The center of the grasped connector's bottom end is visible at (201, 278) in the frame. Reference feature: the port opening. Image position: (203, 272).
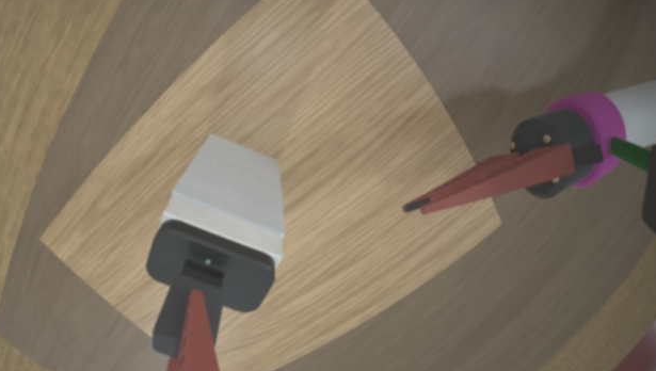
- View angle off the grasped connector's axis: 39°
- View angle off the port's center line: 38°
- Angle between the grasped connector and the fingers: 8°
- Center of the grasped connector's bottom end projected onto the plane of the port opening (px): (203, 272)
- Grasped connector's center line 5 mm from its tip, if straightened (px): (199, 285)
